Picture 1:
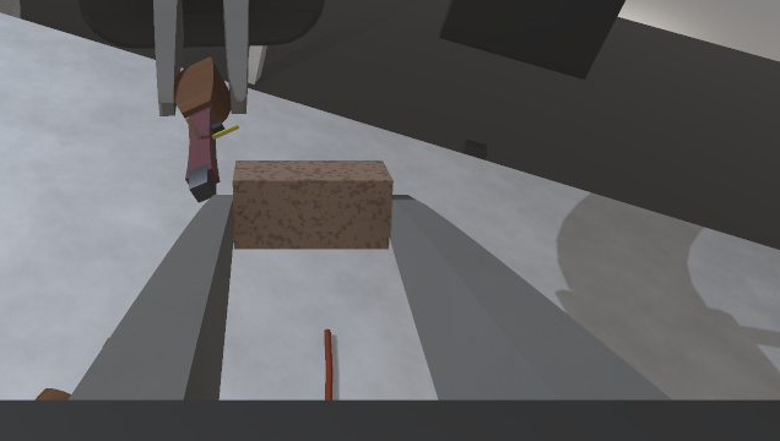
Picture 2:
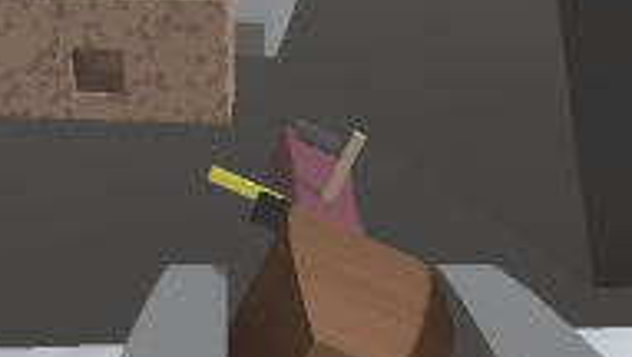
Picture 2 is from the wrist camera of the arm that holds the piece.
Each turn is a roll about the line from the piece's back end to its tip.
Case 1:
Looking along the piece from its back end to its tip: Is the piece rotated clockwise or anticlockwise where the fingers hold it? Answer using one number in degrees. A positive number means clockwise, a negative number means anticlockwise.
+25

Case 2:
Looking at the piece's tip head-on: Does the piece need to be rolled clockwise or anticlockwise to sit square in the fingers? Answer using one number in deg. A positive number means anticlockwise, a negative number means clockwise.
-25

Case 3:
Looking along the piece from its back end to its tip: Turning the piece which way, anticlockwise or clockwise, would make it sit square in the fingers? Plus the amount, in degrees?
Anticlockwise, 25°
